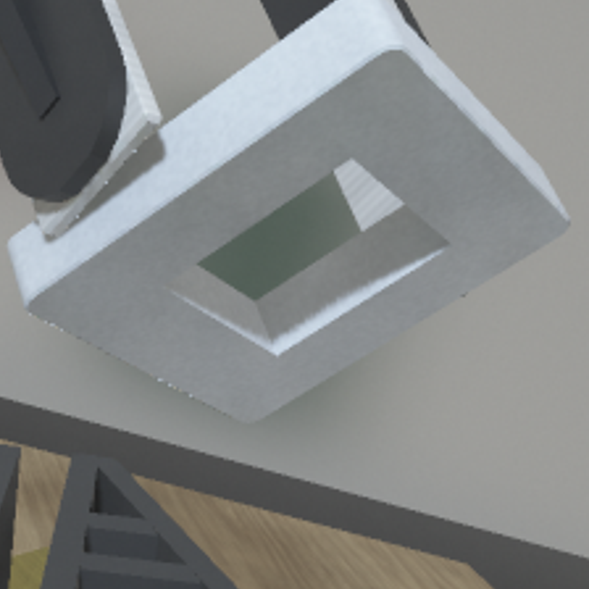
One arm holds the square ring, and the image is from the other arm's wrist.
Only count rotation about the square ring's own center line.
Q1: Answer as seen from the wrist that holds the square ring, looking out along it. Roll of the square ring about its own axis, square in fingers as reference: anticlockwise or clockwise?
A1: anticlockwise

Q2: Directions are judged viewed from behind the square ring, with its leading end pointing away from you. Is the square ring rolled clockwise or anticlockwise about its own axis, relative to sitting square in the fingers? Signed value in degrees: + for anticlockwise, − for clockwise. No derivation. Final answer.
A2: 16.5

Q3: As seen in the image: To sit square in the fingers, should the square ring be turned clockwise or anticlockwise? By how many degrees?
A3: 16.5 degrees anticlockwise

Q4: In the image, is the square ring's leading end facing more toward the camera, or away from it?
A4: toward
